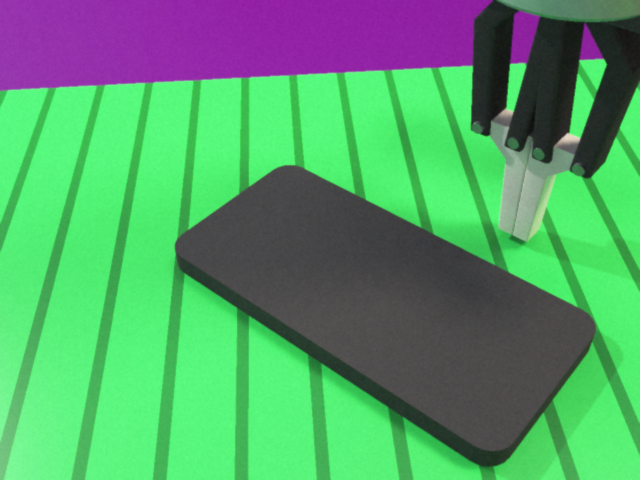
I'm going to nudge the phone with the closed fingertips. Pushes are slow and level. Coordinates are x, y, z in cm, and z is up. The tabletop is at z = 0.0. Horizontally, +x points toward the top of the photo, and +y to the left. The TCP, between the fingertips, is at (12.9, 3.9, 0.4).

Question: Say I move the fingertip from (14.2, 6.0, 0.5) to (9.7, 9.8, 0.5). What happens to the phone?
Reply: It slides along with almost no turn.
